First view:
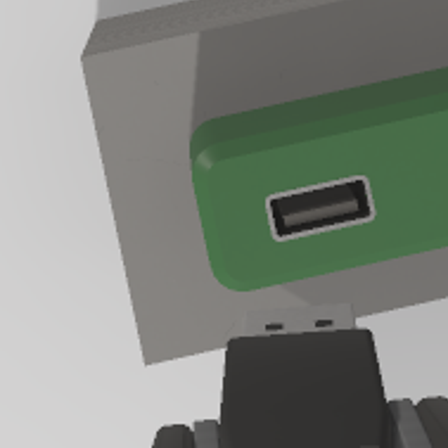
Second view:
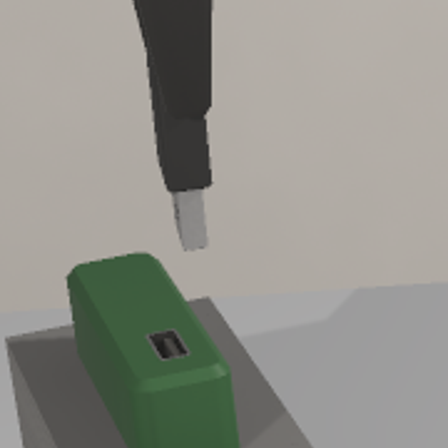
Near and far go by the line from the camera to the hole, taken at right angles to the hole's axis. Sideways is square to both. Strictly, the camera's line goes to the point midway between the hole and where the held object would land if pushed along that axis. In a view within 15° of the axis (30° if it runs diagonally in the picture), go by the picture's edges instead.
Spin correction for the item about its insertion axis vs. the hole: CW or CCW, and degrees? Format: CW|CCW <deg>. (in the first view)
CCW 7
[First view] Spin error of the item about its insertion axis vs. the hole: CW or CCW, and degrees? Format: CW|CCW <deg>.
CW 7
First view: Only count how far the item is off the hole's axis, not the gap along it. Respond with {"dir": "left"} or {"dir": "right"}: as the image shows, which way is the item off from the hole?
{"dir": "left"}
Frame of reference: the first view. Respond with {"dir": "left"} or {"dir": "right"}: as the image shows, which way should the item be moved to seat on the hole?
{"dir": "right"}
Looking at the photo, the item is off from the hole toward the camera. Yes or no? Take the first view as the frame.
No
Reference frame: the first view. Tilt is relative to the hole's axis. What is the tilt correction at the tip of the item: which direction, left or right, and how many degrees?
Left, 5°
